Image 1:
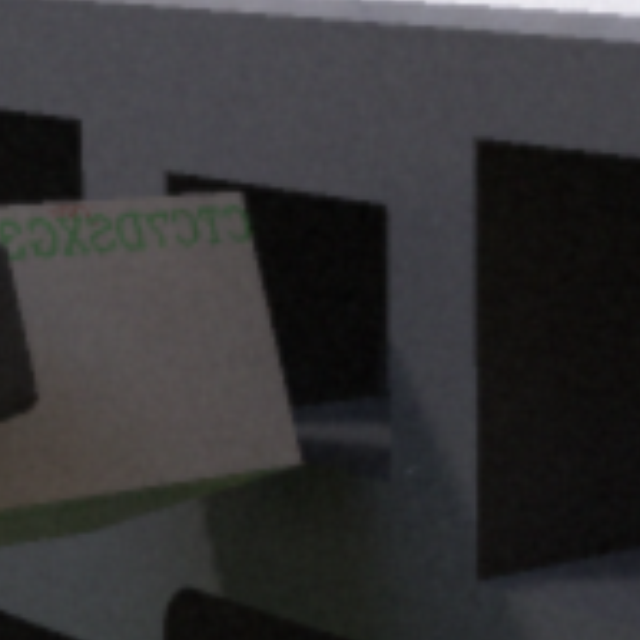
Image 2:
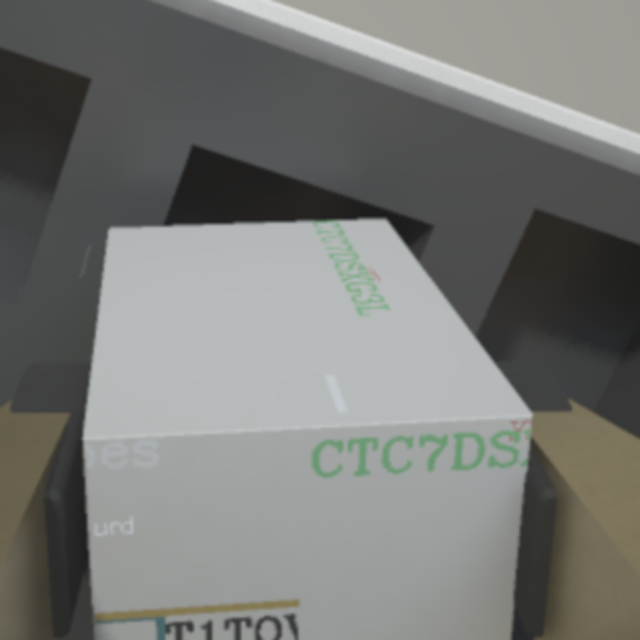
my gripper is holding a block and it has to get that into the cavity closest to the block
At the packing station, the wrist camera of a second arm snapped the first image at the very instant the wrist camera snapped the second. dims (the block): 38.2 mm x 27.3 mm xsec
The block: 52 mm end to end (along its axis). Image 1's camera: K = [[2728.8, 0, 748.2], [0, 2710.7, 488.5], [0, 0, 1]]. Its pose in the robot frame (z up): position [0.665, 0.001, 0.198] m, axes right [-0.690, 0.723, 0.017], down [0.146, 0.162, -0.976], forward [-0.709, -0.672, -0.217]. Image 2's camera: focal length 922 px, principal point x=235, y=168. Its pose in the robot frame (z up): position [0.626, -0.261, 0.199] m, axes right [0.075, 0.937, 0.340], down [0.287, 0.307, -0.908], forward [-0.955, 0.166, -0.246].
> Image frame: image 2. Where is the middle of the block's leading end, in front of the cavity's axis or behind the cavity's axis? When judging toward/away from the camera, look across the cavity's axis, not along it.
Behind
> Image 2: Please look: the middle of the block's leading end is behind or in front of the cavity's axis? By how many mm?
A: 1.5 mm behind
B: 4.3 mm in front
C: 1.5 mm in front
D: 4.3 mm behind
A
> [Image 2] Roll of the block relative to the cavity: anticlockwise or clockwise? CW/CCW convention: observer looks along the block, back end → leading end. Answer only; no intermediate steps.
Anticlockwise
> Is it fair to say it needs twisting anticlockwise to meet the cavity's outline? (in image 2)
No
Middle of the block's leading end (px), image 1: x=165, y=369
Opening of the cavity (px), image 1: x=273, y=321
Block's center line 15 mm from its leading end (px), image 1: x=37, y=384
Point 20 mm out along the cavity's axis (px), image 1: x=104, y=341
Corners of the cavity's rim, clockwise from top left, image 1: x=165, y=170, x=387, y=204, x=390, y=483, x=172, y=425
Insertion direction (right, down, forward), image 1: [0.71, -0.14, 0.69]
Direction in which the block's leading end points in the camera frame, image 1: [0.68, -0.13, 0.72]
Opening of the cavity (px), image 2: x=282, y=268
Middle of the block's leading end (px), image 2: x=248, y=314
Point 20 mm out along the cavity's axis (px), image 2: x=298, y=327
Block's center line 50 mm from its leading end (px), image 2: x=306, y=551
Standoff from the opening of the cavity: 10.3 mm
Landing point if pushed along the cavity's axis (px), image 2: x=244, y=285
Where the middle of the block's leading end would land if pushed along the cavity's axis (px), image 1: x=249, y=358
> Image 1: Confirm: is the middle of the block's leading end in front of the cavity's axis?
No
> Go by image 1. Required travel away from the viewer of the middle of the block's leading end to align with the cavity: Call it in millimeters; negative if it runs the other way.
-5.3
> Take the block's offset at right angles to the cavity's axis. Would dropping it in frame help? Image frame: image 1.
No
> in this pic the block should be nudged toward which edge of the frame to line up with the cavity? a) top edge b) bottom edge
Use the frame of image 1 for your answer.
a
